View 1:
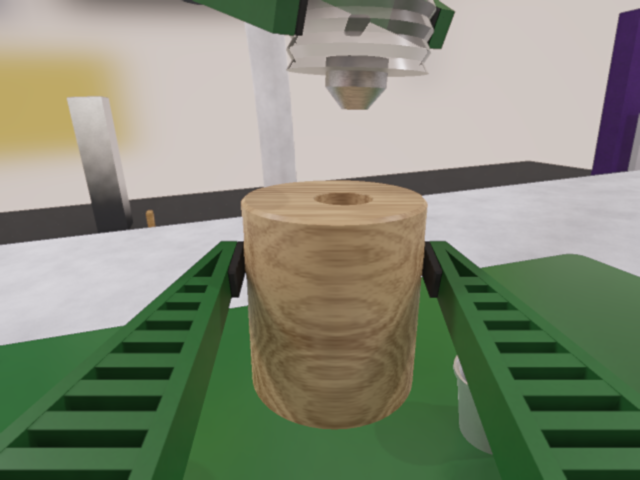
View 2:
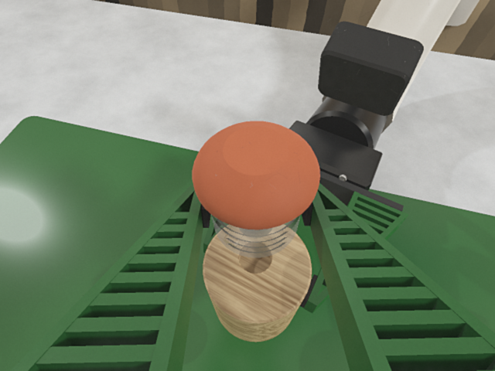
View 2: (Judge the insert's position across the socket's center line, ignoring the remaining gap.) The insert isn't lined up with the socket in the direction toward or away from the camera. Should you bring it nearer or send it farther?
Nearer
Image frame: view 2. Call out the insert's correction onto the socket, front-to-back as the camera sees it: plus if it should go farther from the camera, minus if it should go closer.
-4 mm
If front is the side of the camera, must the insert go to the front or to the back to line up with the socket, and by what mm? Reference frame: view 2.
To the front, 4 mm.
